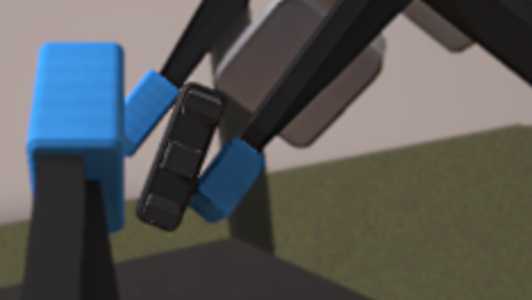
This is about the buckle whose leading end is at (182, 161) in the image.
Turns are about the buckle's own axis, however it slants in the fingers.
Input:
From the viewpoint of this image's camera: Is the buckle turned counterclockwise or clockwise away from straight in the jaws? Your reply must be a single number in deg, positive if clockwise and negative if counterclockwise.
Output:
-18

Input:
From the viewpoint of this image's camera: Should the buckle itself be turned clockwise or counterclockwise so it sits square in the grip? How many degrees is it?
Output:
18° clockwise

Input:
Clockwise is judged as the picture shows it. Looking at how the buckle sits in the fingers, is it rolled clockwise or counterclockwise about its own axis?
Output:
counterclockwise
